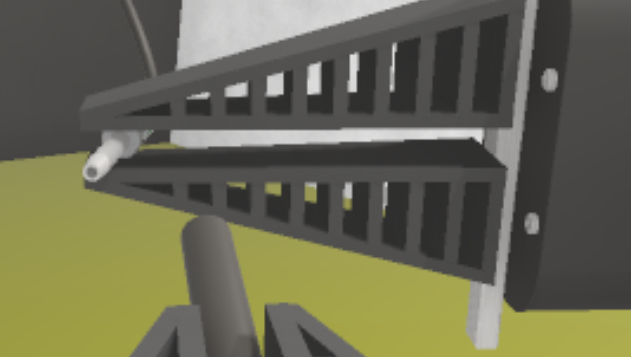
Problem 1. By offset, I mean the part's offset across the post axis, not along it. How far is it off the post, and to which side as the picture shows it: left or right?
30 mm to the right

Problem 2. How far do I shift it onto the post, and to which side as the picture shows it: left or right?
30 mm to the left

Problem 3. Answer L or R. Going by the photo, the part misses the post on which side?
R

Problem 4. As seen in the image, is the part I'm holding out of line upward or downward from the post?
downward

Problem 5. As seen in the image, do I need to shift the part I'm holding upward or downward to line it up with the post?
upward

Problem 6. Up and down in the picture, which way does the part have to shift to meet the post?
Up

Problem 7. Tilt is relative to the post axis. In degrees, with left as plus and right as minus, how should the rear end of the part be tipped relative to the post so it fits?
+14.2°

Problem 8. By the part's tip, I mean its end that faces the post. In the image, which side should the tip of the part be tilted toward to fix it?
Right

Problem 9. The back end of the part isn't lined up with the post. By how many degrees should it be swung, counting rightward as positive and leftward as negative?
-14.2°

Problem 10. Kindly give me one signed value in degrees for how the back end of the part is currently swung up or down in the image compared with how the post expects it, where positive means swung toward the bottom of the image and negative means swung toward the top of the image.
+8.1°
